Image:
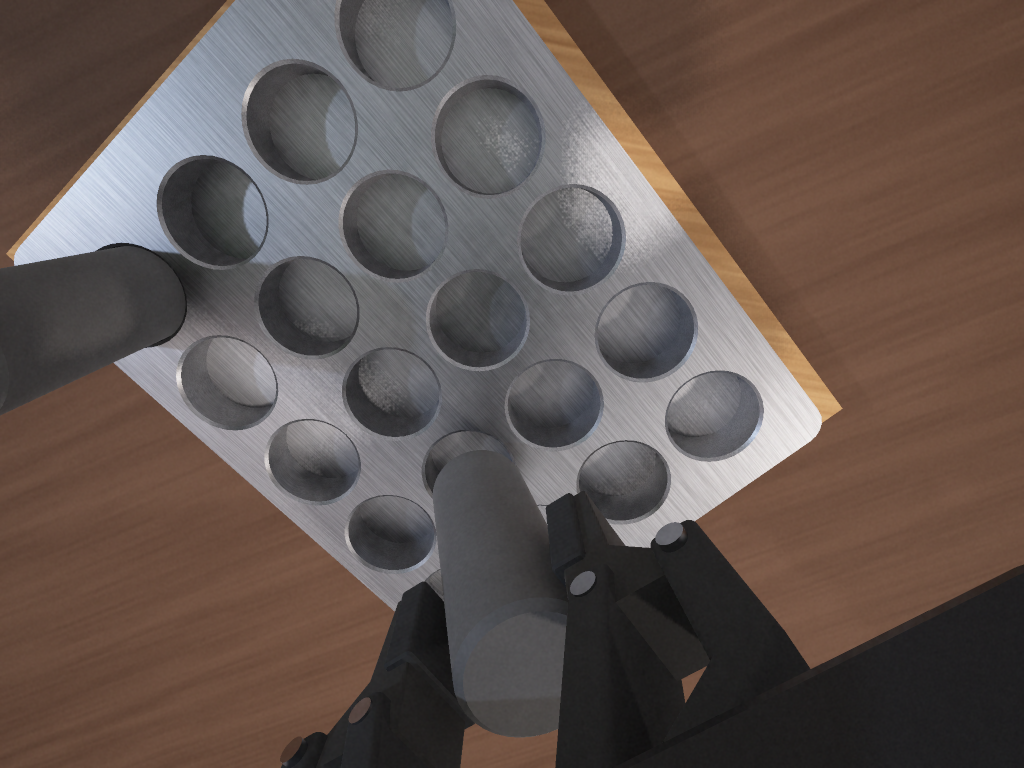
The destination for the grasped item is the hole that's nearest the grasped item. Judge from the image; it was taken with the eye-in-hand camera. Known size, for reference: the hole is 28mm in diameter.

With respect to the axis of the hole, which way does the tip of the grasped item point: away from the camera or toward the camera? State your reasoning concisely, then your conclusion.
Tip at (478, 492)
50 mm back along its center line: (505, 580)
If it were straight, that would be at (467, 604)
The difference has a component of 25.1 px toward the camera
At about 3.79 px/mm, that's 25.1 / 3.79 = 6.6 mm
Its rear end leans asin(6.6 / 50) = 8° that way, so its tip points away from the camera
Final answer: away
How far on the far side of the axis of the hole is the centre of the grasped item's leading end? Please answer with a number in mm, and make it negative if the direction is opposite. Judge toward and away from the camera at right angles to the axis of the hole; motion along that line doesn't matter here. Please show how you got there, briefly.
Tip at (478, 492), hole at (469, 473)
Gap along the axis ≈ 9.0 mm
Pushed straight in, it lands at (480, 477)
Its miss has a component of 3.0 px away from the camera
Scale that way ≈ 2.86 px/mm
Offset = 3.0 / 2.86 = 1.0 mm
Final answer: 1.0
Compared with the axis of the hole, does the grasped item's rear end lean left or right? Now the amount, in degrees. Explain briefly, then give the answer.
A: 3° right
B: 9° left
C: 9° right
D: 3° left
Tip at (478, 492)
50 mm back along its center line: (505, 580)
If it were straight, that would be at (467, 604)
The difference has a component of 34.9 px right
At about 4.55 px/mm, that's 34.9 / 4.55 = 7.7 mm
Its rear end leans asin(7.7 / 50) = 9° that way, so its tip points left
Final answer: C
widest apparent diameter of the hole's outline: 89 px
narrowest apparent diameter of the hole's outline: 80 px
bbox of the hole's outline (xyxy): [424, 432, 513, 512]
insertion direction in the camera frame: [0.00, -0.33, 0.95]
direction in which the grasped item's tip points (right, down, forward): [-0.17, -0.21, 0.96]
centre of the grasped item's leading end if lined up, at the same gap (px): (467, 487)
